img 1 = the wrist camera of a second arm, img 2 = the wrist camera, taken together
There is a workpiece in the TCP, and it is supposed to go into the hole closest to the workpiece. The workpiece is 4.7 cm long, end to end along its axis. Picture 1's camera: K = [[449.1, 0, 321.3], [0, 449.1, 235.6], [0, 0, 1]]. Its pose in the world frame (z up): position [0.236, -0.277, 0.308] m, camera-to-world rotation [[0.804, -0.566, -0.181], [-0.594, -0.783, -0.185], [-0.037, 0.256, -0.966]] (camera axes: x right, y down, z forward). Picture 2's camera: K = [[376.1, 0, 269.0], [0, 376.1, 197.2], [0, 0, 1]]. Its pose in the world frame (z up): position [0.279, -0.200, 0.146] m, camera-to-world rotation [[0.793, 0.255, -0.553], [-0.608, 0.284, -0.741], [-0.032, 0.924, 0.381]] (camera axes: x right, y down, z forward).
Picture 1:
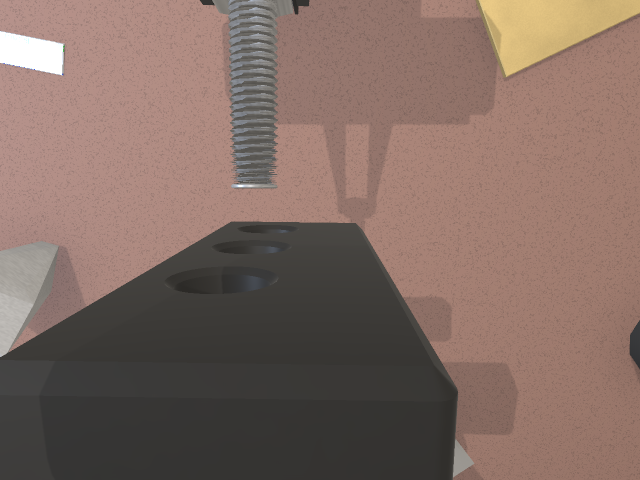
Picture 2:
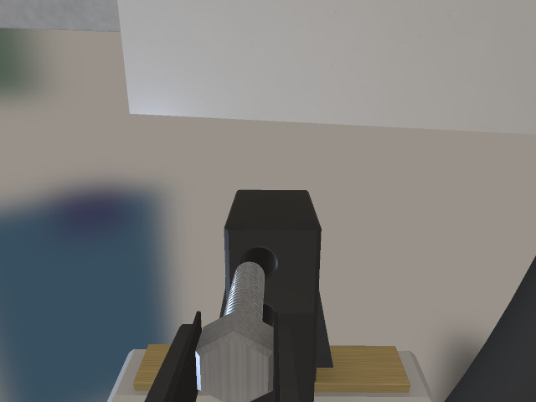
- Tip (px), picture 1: (254, 188)
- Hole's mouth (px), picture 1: (268, 228)
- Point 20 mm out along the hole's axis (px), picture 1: (267, 132)
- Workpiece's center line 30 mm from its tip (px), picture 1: (253, 39)
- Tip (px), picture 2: (249, 275)
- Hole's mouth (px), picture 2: (259, 263)
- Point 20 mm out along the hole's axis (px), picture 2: (256, 294)
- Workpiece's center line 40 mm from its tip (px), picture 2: (237, 353)
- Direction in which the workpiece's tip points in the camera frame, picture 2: [0.01, -0.22, 0.97]
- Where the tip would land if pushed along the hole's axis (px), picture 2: (251, 263)
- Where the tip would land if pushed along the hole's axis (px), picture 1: (255, 228)
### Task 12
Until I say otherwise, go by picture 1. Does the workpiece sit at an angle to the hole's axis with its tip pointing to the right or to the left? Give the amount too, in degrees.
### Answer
0°
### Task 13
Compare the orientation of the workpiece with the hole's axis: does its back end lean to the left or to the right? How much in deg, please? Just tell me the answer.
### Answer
0°
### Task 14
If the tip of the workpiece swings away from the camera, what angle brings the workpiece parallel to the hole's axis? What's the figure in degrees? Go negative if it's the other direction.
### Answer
3
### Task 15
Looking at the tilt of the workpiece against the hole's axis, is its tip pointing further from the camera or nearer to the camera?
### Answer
Nearer
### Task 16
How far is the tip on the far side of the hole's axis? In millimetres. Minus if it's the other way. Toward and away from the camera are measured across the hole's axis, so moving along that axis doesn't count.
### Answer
0.4
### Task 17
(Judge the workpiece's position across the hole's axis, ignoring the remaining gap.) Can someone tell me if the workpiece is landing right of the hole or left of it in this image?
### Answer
It's landing left of it.
